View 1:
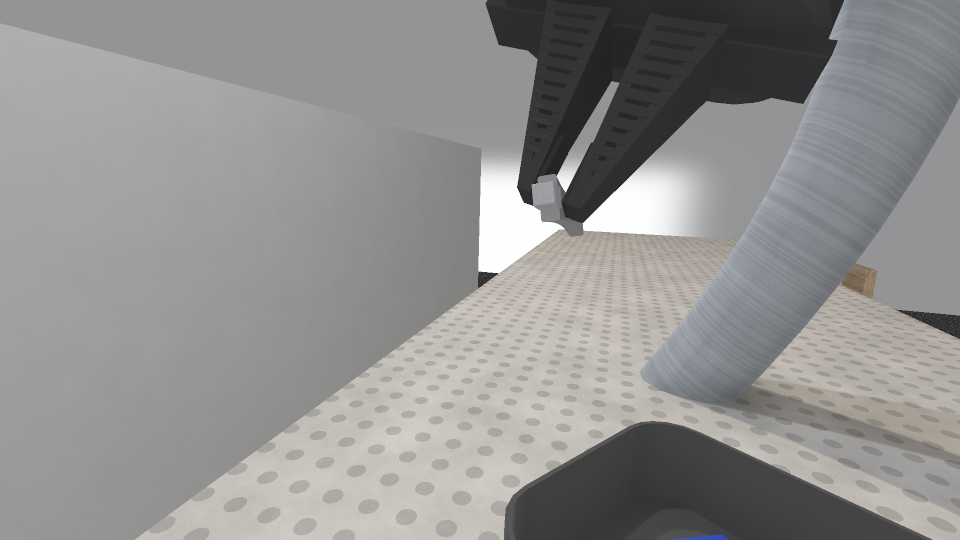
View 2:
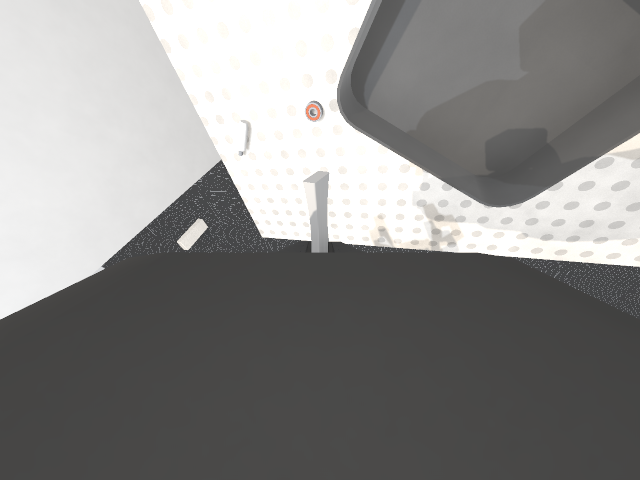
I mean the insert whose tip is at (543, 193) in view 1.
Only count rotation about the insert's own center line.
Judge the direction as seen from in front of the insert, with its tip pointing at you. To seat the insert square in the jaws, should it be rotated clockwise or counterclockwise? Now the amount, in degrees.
Clockwise, 27 degrees

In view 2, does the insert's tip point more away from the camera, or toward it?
Away

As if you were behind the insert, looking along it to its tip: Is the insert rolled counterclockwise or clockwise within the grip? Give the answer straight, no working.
Clockwise

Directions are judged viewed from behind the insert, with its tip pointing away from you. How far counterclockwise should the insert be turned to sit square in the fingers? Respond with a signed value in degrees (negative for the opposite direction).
27
